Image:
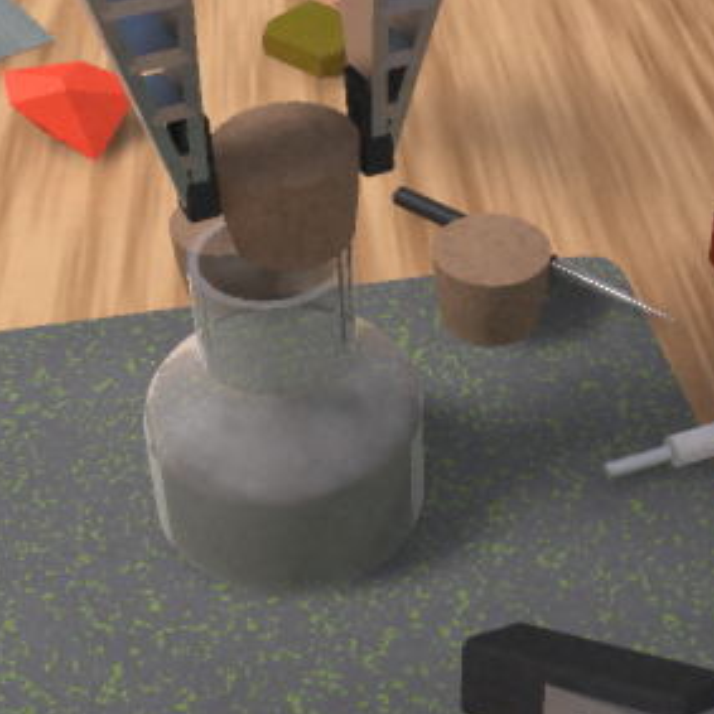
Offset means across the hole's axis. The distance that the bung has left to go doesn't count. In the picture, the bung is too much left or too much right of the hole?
Too much right
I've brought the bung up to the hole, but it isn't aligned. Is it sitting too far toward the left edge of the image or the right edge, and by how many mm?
The right edge, 5.6 mm
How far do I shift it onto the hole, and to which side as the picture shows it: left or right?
5.6 mm to the left
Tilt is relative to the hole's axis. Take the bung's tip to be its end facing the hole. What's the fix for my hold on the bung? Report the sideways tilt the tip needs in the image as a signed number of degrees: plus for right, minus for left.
-2.1°
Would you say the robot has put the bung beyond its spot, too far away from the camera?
Yes
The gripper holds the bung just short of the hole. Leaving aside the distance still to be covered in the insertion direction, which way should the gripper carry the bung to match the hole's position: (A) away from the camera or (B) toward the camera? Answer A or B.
B
